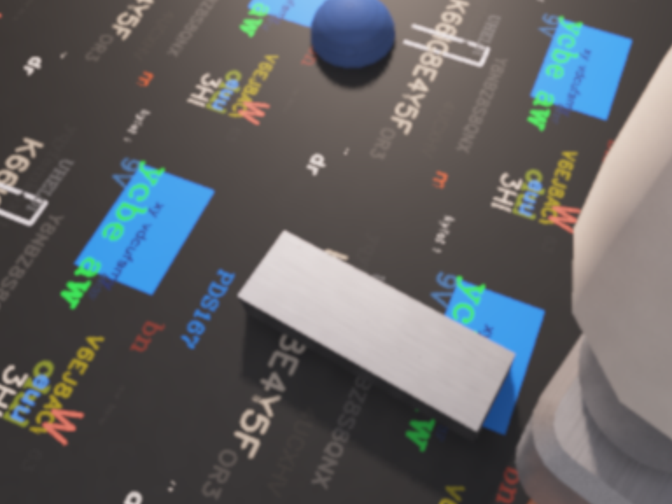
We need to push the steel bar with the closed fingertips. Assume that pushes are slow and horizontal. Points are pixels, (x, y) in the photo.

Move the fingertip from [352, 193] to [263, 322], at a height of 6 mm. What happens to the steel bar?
It slides, and turns counterclockwise by about 35° (seen from above).
